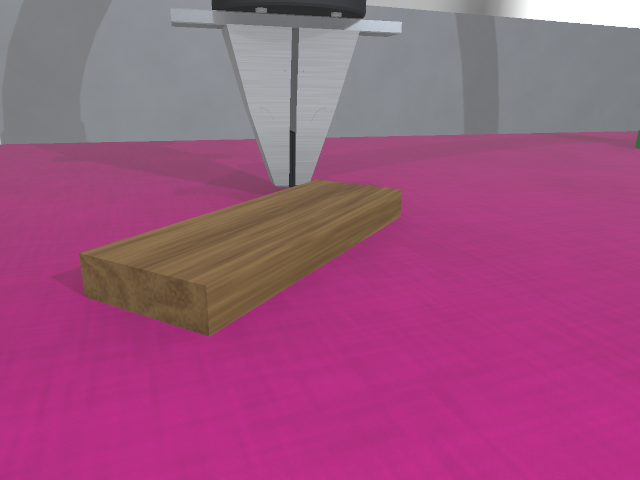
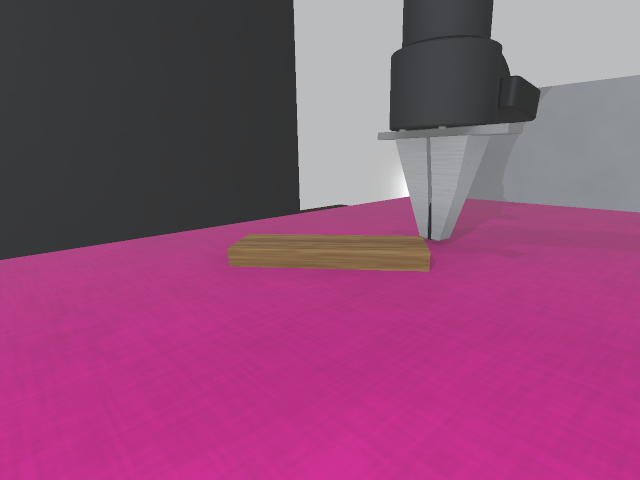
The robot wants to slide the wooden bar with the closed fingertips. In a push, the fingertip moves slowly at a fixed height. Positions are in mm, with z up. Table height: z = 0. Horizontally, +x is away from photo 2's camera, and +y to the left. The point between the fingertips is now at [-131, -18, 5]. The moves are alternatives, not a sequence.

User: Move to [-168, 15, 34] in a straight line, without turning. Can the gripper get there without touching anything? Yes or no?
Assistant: Yes

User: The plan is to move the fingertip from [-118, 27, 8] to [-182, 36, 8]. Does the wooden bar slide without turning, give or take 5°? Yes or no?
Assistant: No

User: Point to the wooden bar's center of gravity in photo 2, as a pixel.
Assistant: [329, 250]
